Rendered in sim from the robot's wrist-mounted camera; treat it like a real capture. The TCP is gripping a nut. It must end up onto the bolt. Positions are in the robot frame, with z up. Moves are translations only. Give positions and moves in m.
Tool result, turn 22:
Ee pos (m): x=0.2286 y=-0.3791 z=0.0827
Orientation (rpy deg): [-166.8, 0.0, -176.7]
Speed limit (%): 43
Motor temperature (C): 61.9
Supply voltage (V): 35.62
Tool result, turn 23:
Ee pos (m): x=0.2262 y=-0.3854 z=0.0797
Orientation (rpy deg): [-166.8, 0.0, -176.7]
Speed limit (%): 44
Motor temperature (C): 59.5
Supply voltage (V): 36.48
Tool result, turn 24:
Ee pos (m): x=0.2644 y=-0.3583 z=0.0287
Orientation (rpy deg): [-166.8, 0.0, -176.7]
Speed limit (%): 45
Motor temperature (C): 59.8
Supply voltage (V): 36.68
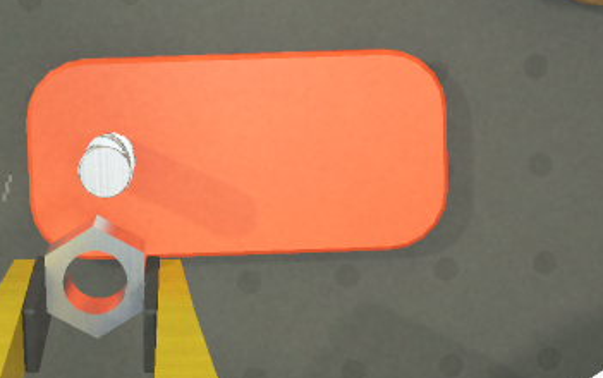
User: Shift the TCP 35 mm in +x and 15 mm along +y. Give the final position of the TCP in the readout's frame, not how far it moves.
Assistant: x=0.2994 y=-0.3433 z=0.0287
